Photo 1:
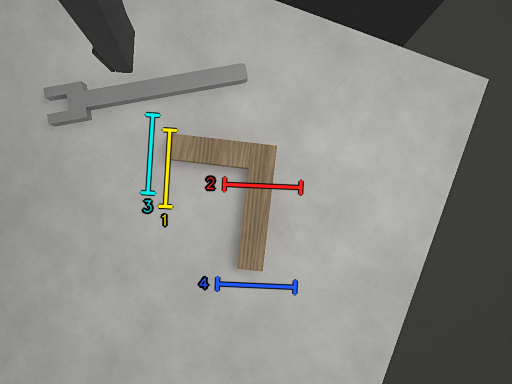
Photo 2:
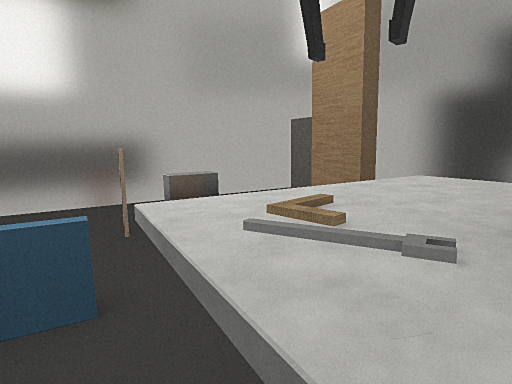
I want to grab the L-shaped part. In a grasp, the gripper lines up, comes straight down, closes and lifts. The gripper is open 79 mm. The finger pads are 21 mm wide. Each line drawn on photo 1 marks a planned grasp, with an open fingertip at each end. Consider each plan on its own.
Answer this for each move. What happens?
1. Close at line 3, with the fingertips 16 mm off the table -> The fingers miss it, and close on air.
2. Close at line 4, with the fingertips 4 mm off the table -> The fingers miss it, and close on air.
